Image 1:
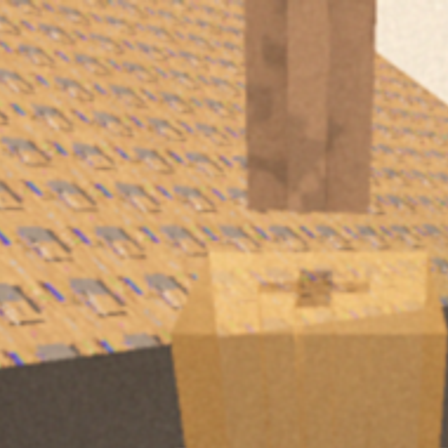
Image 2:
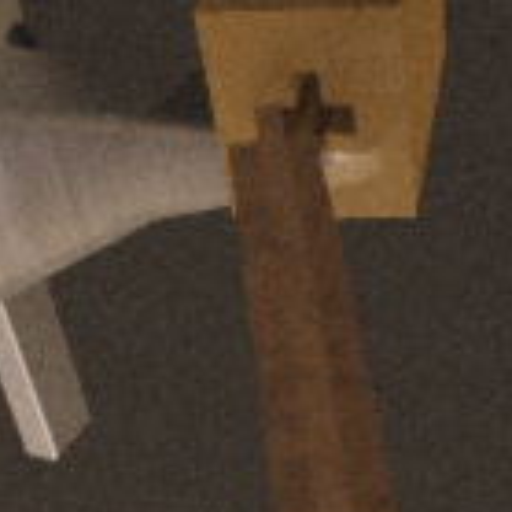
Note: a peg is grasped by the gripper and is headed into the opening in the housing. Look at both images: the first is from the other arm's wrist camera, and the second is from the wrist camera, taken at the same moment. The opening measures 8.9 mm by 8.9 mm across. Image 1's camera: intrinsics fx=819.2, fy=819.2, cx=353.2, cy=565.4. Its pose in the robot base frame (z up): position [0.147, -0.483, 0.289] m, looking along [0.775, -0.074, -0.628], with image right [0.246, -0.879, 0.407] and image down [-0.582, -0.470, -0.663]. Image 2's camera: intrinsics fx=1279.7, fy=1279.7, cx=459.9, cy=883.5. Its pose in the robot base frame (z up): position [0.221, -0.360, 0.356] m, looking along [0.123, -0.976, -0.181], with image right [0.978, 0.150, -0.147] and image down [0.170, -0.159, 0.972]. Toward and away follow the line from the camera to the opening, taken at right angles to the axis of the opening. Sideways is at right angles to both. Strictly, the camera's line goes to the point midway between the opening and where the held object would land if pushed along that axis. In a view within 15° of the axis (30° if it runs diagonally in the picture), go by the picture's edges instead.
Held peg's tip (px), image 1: [308, 212]
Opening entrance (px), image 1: [314, 287]
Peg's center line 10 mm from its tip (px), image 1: [310, 51]
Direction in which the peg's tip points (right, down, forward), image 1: [-0.03, 0.92, 0.40]
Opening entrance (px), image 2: [310, 120]
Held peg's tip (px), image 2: [273, 151]
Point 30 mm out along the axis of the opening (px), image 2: [263, 284]
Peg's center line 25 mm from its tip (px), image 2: [298, 297]
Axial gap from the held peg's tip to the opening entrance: 6.4 mm
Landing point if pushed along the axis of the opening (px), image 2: [283, 120]
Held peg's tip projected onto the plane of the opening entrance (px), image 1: [311, 299]
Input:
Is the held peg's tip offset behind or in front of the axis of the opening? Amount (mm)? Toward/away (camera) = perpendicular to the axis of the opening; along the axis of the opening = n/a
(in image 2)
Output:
1.1 mm behind
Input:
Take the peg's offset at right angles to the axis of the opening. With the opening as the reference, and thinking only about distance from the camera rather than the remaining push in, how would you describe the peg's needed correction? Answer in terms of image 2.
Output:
Closer to the camera
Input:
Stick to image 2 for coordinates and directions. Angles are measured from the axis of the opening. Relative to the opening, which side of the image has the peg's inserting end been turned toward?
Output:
Left
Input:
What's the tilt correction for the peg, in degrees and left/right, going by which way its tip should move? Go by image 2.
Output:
13° right
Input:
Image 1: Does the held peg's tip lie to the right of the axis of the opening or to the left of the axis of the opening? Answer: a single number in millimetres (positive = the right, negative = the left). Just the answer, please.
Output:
-0.2
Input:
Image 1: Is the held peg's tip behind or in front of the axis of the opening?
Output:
In front
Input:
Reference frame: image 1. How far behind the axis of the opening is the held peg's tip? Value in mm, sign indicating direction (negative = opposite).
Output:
-2.7
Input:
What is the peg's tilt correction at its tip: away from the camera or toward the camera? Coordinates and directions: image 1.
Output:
The tip needs 13° away from the camera.
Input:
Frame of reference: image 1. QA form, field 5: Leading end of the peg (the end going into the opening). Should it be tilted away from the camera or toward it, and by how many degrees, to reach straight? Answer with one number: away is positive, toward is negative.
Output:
13°
